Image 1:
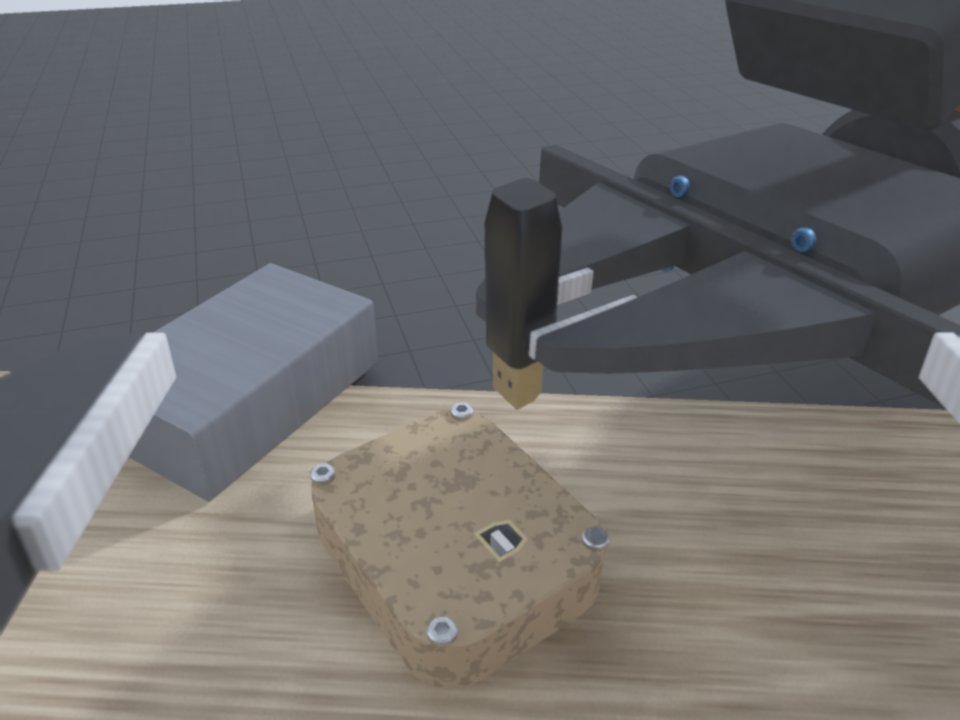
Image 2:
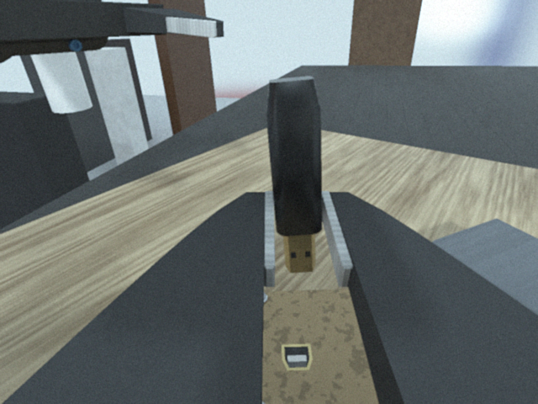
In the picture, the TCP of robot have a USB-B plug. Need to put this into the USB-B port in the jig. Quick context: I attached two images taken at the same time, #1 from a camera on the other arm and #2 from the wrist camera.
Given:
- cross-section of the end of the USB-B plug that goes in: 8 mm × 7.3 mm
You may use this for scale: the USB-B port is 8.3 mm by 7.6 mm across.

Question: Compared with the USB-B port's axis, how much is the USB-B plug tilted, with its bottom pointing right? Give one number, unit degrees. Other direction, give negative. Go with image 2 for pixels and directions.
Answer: 4
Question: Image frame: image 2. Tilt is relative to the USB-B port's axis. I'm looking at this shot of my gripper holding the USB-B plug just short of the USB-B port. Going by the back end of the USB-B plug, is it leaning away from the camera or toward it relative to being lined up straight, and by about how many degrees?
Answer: Away from the camera, 4°
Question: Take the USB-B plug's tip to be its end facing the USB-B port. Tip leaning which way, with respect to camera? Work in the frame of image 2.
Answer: Toward the camera.
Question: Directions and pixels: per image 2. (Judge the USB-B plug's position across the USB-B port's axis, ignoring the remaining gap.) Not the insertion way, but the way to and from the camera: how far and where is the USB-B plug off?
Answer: 2.7 mm too close to the camera
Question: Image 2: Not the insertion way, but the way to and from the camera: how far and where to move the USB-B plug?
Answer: 2.7 mm farther from the camera
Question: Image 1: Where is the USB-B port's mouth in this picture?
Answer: (502, 538)
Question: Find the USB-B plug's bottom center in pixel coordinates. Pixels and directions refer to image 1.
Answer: (519, 392)
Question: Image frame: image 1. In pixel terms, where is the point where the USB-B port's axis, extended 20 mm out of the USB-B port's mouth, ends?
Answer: (505, 478)
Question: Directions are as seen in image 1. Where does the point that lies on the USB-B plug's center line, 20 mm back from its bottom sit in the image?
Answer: (520, 315)
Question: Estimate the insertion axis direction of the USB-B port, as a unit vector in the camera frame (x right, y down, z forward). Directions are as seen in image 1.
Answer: [-0.01, 0.80, 0.60]
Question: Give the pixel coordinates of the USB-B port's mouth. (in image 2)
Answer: (297, 356)
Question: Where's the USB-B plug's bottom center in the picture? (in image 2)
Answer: (300, 264)
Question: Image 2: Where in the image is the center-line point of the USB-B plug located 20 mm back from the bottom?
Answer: (296, 195)
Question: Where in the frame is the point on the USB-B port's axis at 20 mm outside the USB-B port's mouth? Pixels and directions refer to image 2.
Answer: (297, 316)
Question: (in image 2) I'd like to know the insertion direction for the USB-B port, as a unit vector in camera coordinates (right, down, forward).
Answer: [0.03, 0.87, 0.50]
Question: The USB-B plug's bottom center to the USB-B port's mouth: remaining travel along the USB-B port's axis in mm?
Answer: 43.3 mm
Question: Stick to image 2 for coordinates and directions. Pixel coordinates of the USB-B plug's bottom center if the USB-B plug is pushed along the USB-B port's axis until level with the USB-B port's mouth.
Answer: (297, 364)
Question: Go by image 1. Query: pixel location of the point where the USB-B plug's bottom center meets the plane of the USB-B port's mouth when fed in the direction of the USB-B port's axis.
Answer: (511, 533)
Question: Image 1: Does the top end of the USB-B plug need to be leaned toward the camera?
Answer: No
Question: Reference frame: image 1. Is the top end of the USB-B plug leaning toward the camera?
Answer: Yes
